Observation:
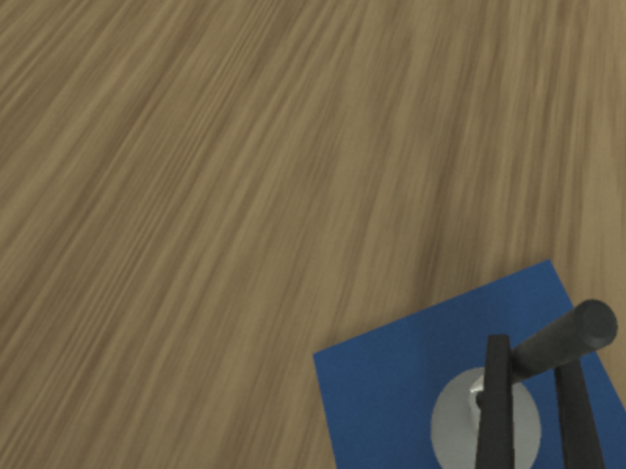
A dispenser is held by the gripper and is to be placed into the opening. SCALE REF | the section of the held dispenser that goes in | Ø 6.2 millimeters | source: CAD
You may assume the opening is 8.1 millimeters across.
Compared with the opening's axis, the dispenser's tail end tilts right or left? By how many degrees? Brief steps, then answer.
Tip at (471, 389)
50 mm back along its center line: (504, 371)
If it were straight, that would be at (469, 346)
The difference has a component of 34.8 px right
At about 4.32 px/mm, that's 34.8 / 4.32 = 8.1 mm
Its tail end leans asin(8.1 / 50) = 9° that way, so its tip points left
Answer: right, 9°
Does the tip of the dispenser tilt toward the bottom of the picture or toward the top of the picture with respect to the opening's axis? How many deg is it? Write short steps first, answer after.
Tip at (471, 389)
50 mm back along its center line: (504, 371)
If it were straight, that would be at (469, 346)
The difference has a component of 24.1 px toward the bottom of the picture
At about 4.65 px/mm, that's 24.1 / 4.65 = 5.2 mm
Its tail end leans asin(5.2 / 50) = 6° that way, so its tip points toward the top of the picture
Answer: up, 6°
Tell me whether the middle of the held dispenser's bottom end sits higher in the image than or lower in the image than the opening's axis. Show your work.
Tip at (471, 389), opening at (487, 399)
Gap along the axis ≈ 34.4 mm
Pushed straight in, it lands at (472, 408)
Its miss has a component of 9.1 px toward the bottom of the picture
Scale that way ≈ 3.2 px/mm
Offset = 9.1 / 3.2 = 2.8 mm
Answer: lower
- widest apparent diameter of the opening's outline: 26 px
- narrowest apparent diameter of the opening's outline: 23 px
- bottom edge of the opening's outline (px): (487, 412)
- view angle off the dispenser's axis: 10°
